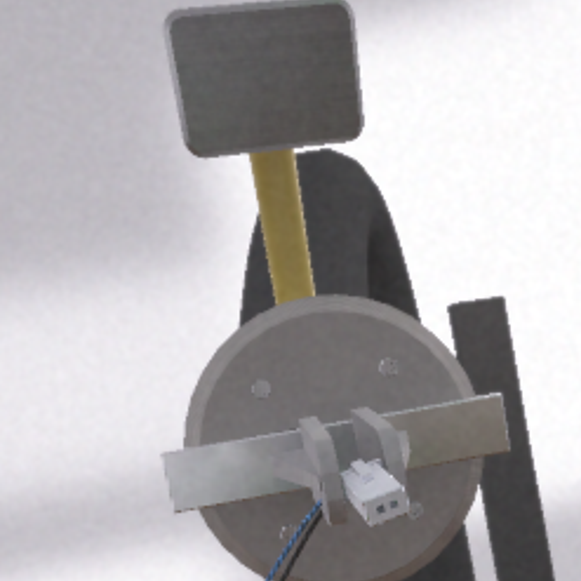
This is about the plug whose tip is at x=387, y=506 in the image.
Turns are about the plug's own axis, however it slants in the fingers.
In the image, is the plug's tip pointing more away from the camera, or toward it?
Toward
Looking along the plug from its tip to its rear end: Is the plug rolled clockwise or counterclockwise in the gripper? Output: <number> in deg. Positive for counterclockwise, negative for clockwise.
10
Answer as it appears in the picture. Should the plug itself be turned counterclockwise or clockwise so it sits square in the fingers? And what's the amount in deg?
Clockwise, 10°
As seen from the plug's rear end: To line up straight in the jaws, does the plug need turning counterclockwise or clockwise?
Counterclockwise
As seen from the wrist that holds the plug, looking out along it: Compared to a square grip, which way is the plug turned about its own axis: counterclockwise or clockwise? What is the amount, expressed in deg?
Clockwise, 10°
